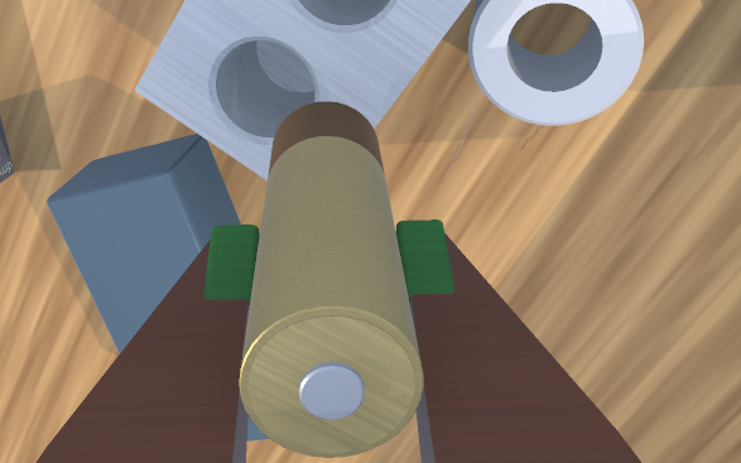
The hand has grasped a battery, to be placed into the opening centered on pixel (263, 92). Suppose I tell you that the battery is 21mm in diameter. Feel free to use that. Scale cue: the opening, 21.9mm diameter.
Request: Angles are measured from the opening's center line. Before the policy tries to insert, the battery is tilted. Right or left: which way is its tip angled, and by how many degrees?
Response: Left, 13 degrees
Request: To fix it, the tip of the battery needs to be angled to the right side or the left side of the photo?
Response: It needs to be angled to the right side.
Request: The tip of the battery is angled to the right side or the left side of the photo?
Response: It is angled to the left side.
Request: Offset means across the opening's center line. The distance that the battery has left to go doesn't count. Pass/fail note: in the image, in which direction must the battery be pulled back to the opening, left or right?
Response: Left
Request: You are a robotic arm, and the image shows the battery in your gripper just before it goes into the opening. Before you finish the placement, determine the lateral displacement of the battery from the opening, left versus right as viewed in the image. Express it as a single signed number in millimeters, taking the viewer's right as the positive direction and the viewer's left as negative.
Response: +16.2 mm
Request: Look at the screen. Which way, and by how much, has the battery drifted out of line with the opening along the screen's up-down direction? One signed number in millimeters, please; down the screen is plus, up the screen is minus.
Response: +6.8 mm
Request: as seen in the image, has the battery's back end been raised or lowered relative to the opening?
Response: it's been raised.
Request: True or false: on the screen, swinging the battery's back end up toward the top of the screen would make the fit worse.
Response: True
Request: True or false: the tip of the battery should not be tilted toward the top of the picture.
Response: False
